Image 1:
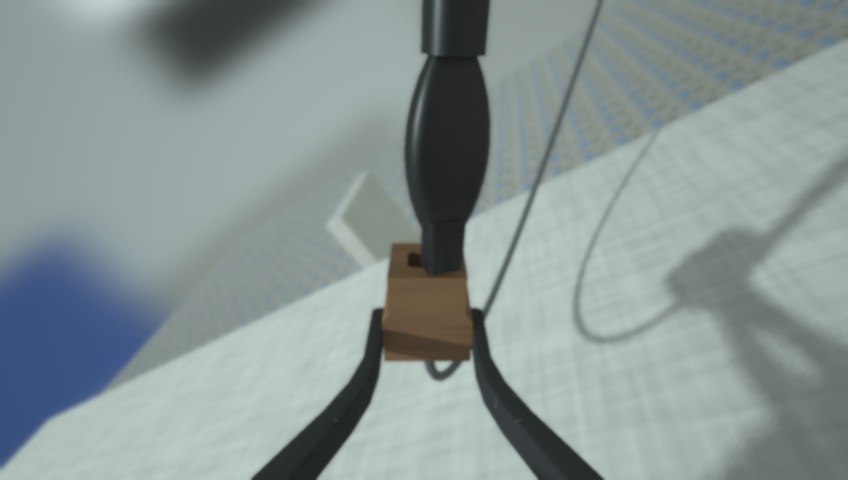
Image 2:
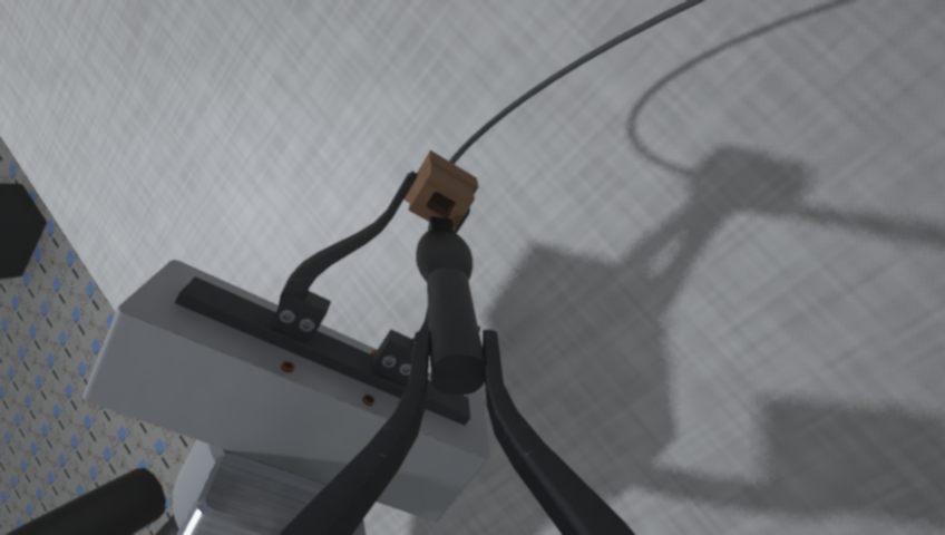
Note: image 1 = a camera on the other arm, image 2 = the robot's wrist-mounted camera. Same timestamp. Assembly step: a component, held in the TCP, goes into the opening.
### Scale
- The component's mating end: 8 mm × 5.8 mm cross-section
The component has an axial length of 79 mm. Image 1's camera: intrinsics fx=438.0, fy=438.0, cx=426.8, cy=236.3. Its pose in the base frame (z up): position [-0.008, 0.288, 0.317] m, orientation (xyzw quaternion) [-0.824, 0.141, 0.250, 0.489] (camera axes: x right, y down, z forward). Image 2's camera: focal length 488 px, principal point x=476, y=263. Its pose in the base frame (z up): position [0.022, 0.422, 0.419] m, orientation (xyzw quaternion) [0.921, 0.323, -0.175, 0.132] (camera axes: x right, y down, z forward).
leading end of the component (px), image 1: x=441, y=266
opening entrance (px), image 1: x=427, y=259
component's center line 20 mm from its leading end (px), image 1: x=446, y=177
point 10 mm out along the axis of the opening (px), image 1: x=427, y=219
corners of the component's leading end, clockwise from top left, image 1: x=418, y=263, x=452, y=257, x=464, y=270, x=429, y=276
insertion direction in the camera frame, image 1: [0.00, 0.88, 0.48]
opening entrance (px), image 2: x=441, y=205
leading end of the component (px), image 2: x=440, y=224
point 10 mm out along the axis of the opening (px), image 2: x=441, y=216
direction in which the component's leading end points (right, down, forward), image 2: [-0.11, -0.44, 0.89]
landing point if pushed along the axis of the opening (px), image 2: x=440, y=222
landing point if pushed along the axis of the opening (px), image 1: x=441, y=273

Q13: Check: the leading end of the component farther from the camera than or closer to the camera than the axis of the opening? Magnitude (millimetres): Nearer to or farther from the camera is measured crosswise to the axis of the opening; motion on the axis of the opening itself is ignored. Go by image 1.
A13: 5.7 mm closer

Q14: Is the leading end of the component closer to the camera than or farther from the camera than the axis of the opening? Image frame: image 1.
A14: closer

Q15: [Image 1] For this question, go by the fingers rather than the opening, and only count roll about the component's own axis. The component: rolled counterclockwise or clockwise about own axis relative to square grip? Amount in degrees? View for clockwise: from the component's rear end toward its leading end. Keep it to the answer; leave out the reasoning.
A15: 9° clockwise

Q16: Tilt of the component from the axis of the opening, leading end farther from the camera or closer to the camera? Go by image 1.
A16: closer

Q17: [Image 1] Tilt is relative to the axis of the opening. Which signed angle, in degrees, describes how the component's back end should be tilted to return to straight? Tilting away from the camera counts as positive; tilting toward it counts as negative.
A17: -2°

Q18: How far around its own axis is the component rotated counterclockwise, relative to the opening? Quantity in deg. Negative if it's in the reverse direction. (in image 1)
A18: 22

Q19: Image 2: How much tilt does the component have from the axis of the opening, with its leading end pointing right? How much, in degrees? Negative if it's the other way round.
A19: -3

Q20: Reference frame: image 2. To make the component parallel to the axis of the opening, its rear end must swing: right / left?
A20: left
